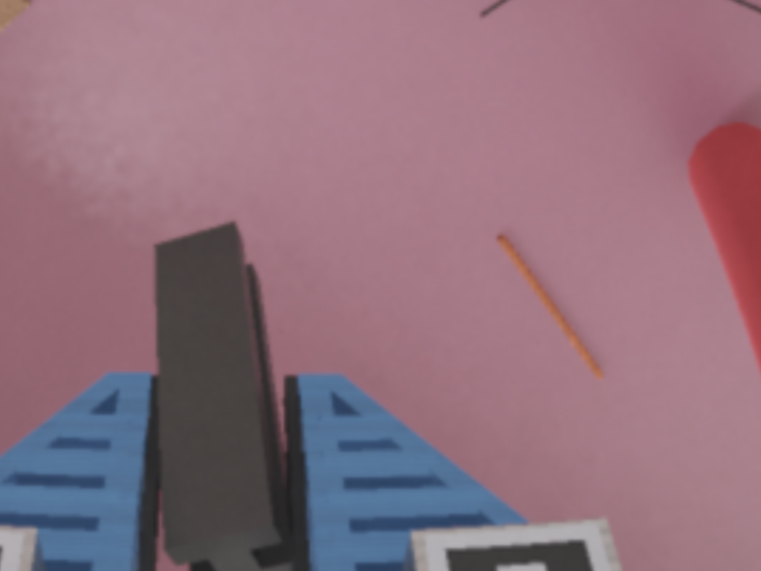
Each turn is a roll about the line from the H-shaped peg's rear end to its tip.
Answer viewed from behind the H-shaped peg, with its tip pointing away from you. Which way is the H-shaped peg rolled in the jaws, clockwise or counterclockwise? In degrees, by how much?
Counterclockwise, 18 deg
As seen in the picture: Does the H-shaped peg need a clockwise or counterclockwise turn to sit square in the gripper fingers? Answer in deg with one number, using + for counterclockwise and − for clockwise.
-18
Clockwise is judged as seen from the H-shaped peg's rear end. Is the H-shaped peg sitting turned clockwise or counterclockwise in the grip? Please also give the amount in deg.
Counterclockwise, 18 deg
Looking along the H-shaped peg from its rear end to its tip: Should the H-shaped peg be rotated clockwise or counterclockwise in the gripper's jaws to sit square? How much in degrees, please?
Clockwise, 18 deg
